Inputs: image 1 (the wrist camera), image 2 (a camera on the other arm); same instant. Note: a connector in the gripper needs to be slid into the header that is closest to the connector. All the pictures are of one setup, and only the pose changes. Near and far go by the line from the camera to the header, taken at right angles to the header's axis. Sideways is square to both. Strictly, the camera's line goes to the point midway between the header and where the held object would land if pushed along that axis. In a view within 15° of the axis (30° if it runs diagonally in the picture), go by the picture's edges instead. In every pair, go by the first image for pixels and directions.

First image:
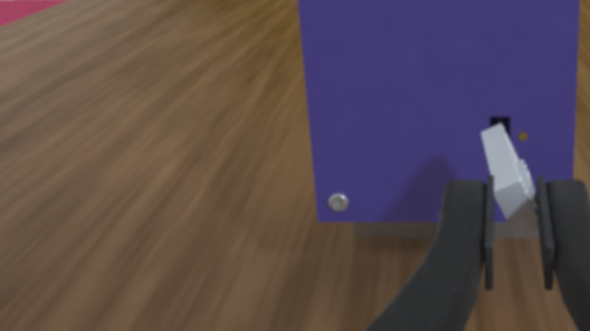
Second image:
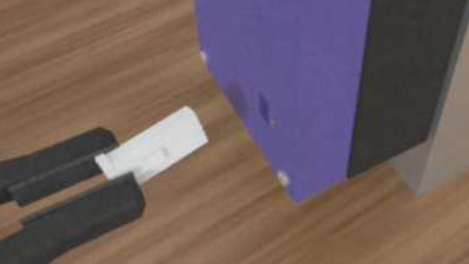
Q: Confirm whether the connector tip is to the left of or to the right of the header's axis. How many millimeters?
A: 0 mm
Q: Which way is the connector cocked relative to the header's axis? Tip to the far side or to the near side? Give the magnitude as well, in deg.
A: 5.5° to the near side
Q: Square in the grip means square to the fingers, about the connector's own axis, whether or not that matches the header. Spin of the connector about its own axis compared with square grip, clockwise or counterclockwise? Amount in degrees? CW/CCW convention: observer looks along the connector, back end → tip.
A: 23.2° counterclockwise
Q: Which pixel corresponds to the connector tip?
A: (499, 144)

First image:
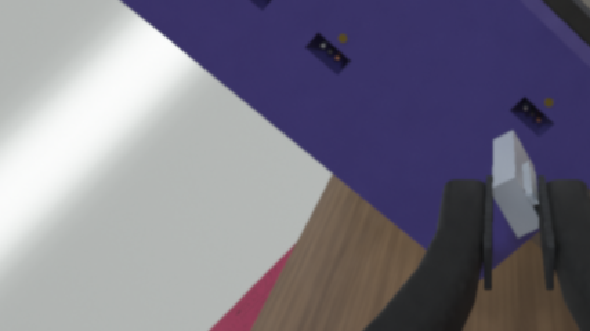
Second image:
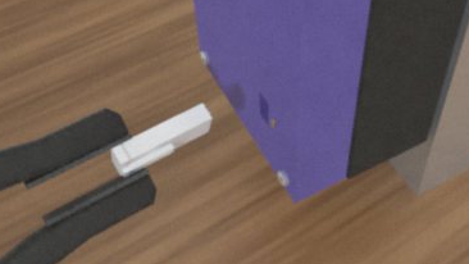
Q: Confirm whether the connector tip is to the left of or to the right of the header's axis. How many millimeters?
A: 3 mm left
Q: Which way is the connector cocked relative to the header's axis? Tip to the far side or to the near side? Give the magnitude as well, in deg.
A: 4.3° to the far side
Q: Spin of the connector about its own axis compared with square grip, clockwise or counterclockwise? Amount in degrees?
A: 28.2° counterclockwise
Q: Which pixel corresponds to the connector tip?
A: (513, 152)

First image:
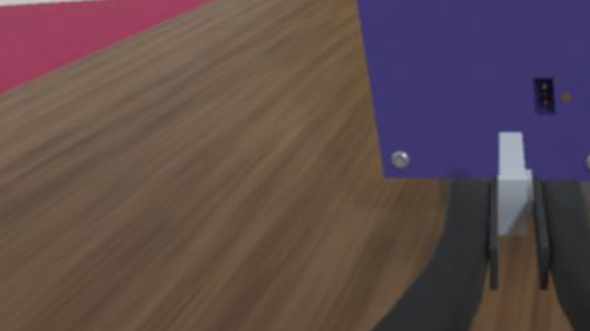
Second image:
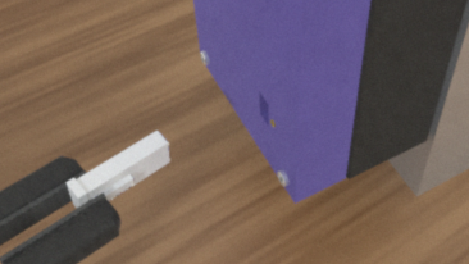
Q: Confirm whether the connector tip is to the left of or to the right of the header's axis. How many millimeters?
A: 2 mm left
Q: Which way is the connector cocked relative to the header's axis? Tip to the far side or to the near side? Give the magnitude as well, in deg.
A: 6.7° to the far side
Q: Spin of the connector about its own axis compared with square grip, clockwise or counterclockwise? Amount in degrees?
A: 0.0°
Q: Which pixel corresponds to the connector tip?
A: (510, 152)

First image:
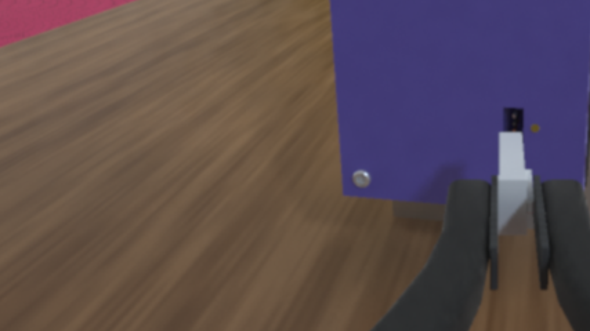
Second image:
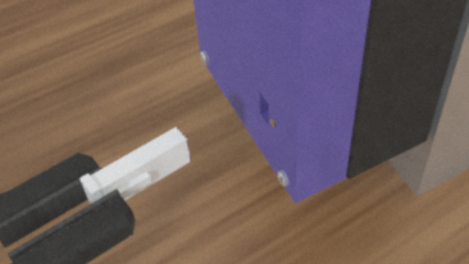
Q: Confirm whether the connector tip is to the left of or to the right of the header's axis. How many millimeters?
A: 1 mm right
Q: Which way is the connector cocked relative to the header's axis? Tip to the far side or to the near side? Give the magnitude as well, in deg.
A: 3.3° to the far side
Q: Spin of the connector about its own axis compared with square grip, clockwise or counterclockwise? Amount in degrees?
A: 0.0°
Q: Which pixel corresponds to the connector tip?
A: (510, 152)

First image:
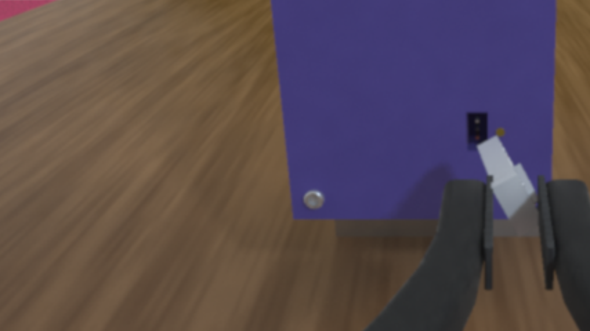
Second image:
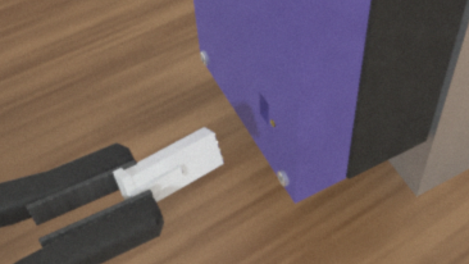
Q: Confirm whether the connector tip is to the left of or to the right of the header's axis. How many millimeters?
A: 4 mm right
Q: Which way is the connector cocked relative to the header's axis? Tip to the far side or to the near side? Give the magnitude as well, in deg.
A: 4.0° to the far side
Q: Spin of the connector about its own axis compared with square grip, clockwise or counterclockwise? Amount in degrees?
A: 27.3° counterclockwise
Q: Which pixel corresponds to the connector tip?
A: (496, 158)
